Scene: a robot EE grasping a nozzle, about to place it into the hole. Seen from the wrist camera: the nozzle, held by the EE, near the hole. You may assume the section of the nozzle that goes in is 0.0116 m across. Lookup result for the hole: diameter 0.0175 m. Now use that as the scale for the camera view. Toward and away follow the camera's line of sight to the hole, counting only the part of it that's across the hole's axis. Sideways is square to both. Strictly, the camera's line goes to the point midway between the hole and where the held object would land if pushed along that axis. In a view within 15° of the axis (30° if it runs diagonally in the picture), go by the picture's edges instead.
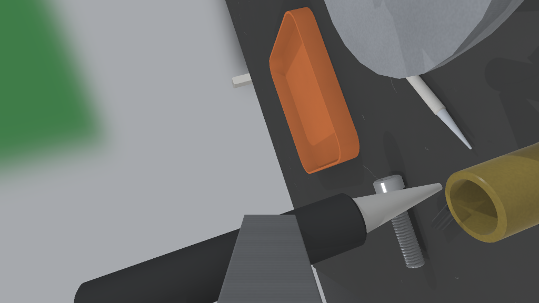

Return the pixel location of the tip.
(439, 186)
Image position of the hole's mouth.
(472, 206)
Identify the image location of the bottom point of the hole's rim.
(487, 234)
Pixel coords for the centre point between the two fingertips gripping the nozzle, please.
(269, 232)
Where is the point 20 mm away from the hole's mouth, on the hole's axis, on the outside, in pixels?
(414, 229)
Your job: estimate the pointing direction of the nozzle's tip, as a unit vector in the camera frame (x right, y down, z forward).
[0.94, -0.29, 0.19]
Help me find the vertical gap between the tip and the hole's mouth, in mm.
3.6
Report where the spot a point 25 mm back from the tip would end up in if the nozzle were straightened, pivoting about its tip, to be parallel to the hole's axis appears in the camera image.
(370, 211)
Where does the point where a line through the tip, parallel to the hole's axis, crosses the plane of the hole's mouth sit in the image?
(449, 182)
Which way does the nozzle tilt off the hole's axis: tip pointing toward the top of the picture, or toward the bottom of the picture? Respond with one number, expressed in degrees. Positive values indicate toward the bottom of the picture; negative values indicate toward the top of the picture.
0
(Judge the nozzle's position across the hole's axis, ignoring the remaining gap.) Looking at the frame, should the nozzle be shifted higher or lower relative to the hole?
Lower
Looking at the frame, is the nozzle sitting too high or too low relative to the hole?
Too high
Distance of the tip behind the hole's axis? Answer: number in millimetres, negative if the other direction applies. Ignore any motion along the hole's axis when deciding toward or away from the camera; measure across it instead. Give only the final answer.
4.2
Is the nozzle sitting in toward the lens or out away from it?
out
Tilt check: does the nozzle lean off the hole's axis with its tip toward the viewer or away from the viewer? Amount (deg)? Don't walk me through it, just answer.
0°
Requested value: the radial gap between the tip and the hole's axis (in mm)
9.9
